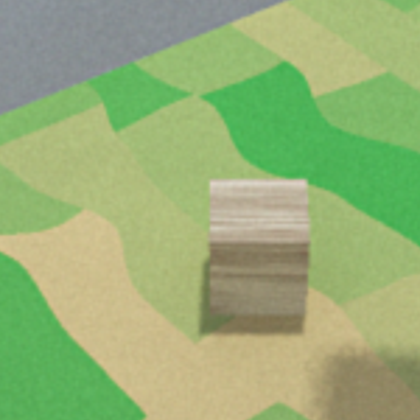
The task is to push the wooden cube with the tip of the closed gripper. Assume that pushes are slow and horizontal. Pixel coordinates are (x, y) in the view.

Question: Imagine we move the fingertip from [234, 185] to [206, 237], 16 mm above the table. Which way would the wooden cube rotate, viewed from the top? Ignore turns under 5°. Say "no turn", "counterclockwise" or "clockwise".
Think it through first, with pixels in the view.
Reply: In the view, it goes mostly down.
The center of mass is at [258, 247].
The push's line passes left of the center of mass.
Pushing down, left of the center of mass, turns it counterclockwise.
Answer: counterclockwise
